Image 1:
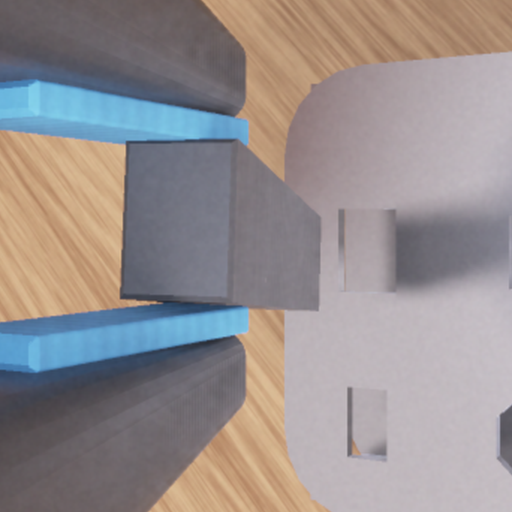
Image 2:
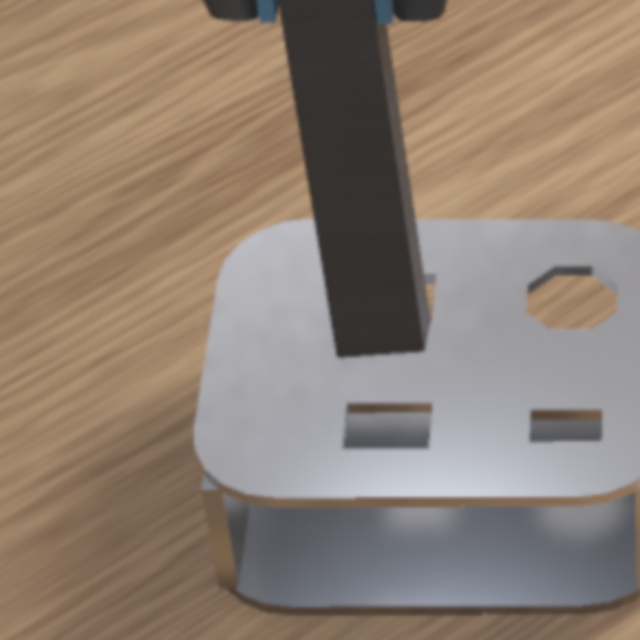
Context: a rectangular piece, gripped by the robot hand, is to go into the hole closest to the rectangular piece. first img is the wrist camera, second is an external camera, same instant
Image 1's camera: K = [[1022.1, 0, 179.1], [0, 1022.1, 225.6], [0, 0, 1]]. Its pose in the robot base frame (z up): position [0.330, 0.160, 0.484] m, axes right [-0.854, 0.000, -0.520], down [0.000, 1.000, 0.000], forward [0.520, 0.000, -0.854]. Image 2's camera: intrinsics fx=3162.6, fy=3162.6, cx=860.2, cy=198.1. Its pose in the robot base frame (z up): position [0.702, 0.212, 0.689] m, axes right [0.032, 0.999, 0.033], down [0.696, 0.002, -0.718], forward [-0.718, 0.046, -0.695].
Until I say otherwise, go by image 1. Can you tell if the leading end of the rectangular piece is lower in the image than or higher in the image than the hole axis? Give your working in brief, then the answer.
Tip at [287, 263], hole at [366, 250]
Gap along the axis ≈ 21.6 mm
Pushed straight in, it lands at [347, 259]
Its miss has a component of 7.2 px down in the image
Scale that way ≈ 6.54 px/mm
Offset = 7.2 / 6.54 = 1.1 mm
=> lower
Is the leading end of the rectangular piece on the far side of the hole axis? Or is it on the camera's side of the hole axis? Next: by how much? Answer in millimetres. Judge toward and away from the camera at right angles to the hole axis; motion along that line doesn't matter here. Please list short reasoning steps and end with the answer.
Image 1: tip at [287, 263], hole at [366, 250]
Image 2: tip at [384, 341], hole at [387, 426]
Let g be the gap along the axis, d the offset away from image 1's camera, and s the offset downward in image 1
s ≈ 1.1 mm
In image 1 it looks 10.7 mm out along the axis: 0.36 g + 0.93 d - 0.01 s = 10.7
In image 2 it looks 12.0 mm out along the axis: 0.67 g - 0.74 d - 0.06 s = 12.0
Solving: g = 21.5 mm, d = 3.2 mm
=> far side, 3.2 mm
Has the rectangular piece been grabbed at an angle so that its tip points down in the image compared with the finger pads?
yes
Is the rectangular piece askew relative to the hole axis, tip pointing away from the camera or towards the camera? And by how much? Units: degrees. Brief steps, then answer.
If it were straight, the rectangular piece would be seen about 25° from end-on
It's seen about 8° from end-on
Its tail end leans 25 - 8 = 17° towards the camera, so its tip points away from the camera
=> away, 17 degrees
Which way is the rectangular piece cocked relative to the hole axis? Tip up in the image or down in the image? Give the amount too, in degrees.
down, 4 degrees
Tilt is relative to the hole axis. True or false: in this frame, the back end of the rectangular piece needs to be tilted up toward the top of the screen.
False
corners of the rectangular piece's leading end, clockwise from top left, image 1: [259, 220], [318, 221], [316, 308], [256, 306]
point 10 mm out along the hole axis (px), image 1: [341, 252]
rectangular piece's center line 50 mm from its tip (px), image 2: [334, 21]
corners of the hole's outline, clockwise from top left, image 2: [346, 403], [432, 402], [428, 449], [341, 449]
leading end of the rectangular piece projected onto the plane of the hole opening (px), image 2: [395, 441]
